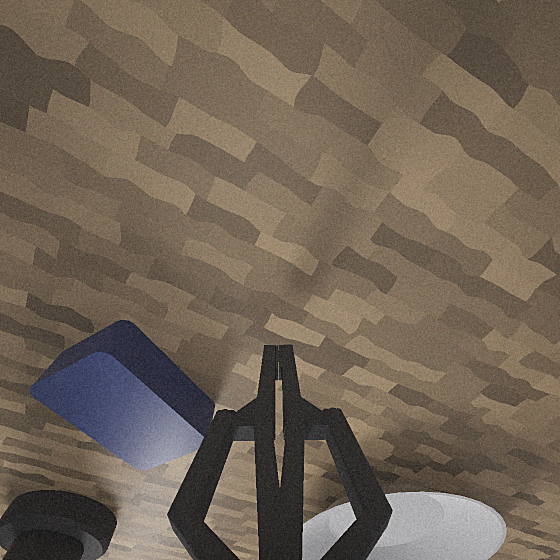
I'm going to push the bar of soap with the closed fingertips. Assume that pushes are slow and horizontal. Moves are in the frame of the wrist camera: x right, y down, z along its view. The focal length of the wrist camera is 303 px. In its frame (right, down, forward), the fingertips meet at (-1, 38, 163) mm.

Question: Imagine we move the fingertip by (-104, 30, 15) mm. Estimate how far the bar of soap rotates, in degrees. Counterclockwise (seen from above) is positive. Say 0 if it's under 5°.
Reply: 38

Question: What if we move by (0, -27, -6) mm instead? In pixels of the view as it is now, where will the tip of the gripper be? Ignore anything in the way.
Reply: (278, 301)
